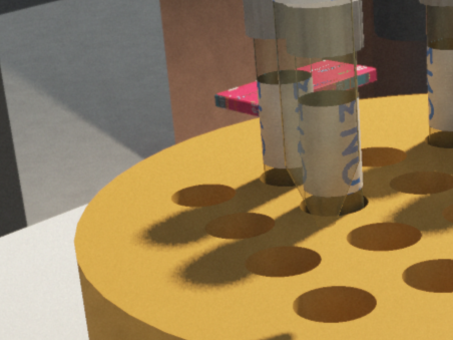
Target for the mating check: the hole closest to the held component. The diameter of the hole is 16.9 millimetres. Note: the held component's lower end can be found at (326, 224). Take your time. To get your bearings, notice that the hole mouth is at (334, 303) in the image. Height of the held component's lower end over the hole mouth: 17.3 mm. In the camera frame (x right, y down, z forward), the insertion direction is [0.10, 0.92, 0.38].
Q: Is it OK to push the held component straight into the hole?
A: Yes. It's lined up and straight, so guide it straight in.

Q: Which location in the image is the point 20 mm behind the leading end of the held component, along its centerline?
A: (319, 125)

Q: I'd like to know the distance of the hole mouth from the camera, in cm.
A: 23.0 cm

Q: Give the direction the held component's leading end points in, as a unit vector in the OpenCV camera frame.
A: [0.10, 0.92, 0.38]

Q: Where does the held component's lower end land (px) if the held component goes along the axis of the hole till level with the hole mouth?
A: (331, 304)

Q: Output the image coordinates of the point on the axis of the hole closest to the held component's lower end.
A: (329, 223)
